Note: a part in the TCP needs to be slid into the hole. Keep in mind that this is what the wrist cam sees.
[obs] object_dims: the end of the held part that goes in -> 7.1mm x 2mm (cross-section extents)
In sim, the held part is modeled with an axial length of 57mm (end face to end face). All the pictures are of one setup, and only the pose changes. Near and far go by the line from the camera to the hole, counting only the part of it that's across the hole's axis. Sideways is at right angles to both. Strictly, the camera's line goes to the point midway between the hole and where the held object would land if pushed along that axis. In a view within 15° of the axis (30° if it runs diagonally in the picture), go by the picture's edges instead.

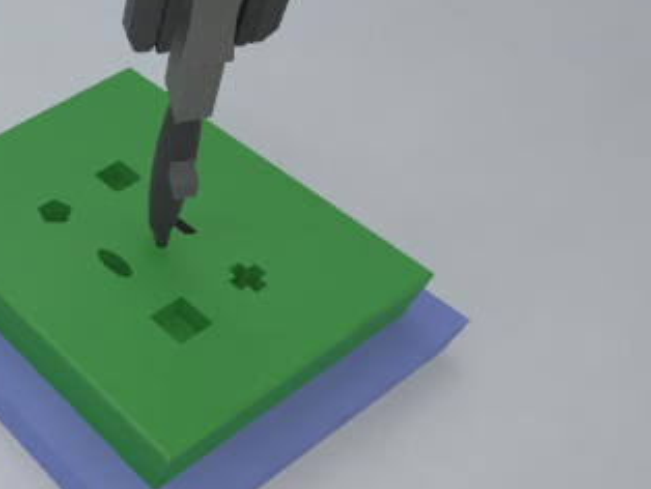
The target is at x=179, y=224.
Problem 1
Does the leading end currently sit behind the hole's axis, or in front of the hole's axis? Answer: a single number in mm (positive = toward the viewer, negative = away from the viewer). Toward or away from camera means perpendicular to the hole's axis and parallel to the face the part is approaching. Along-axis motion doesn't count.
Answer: 6

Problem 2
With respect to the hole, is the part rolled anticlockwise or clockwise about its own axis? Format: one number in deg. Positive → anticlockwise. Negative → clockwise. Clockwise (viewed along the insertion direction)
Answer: -31.5

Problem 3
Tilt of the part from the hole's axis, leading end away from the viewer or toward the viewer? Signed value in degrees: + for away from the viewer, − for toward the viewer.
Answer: 9.6
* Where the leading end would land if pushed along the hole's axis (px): x=156, y=240
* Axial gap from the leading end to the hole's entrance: 0 mm

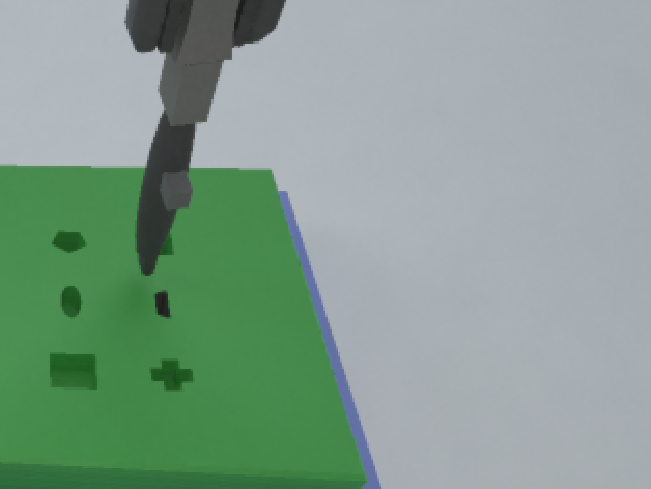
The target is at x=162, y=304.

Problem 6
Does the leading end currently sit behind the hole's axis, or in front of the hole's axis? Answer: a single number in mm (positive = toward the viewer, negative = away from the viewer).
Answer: -6

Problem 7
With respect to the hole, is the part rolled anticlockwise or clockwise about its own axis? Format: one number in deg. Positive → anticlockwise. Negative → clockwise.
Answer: 8.3

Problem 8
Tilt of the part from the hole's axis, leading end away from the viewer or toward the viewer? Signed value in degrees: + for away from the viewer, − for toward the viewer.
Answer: 5.6
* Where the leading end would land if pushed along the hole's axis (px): x=140, y=277
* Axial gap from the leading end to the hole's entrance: 3 mm

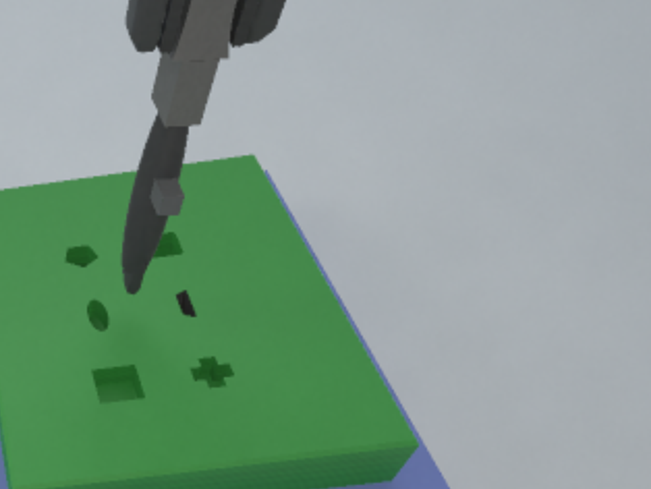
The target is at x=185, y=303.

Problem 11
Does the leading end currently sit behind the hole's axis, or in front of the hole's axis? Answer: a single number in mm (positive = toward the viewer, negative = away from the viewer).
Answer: 5

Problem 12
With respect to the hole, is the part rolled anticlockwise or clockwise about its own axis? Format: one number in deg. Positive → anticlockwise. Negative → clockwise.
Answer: -1.0

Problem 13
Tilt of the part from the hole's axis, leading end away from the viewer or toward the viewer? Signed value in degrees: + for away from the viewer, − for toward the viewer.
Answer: -3.7
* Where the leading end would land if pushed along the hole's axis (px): x=124, y=313
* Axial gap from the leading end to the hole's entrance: 7 mm

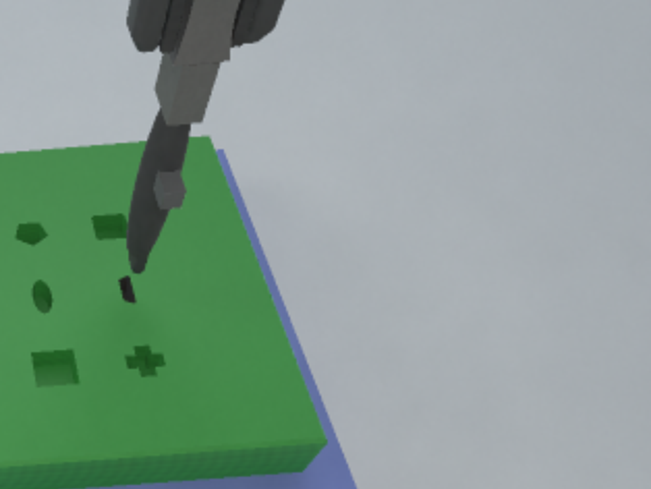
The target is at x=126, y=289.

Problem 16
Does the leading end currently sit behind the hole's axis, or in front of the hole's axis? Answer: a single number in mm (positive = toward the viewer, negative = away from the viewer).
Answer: 0

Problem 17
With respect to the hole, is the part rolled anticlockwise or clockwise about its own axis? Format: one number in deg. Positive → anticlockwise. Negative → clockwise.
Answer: 0.0

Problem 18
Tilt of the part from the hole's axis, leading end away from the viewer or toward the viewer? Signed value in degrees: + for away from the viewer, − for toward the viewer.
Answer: 0.0
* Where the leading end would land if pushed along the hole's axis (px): x=126, y=289
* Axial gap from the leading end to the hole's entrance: 7 mm
